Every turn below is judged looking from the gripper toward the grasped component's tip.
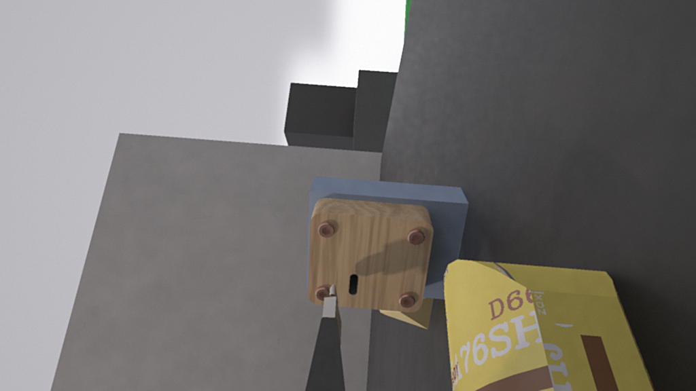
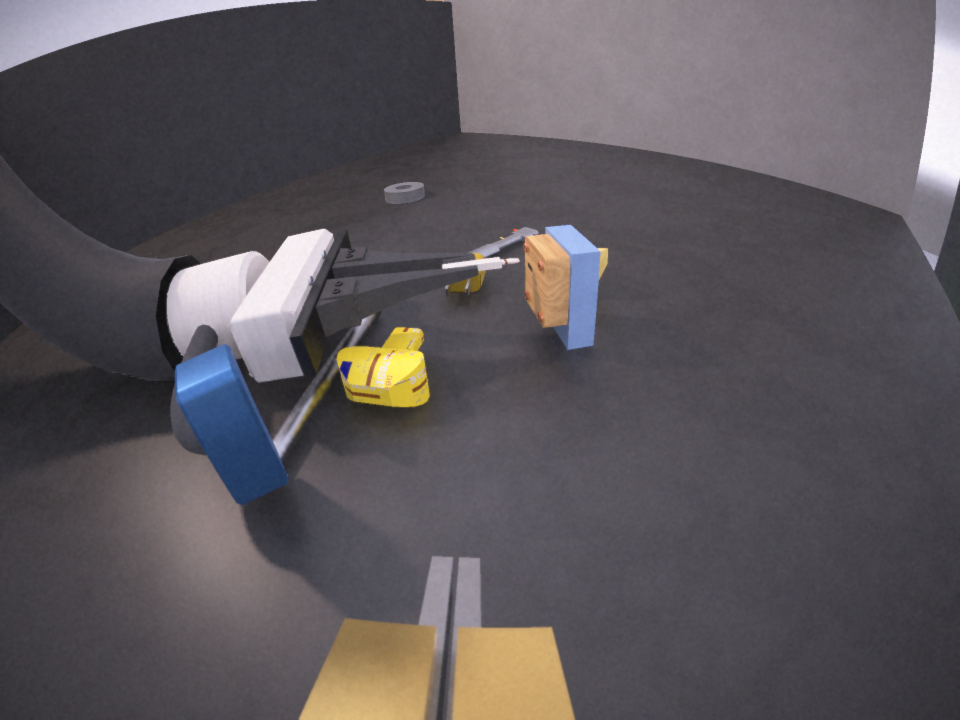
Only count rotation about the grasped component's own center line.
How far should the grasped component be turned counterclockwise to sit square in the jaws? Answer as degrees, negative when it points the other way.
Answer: -12
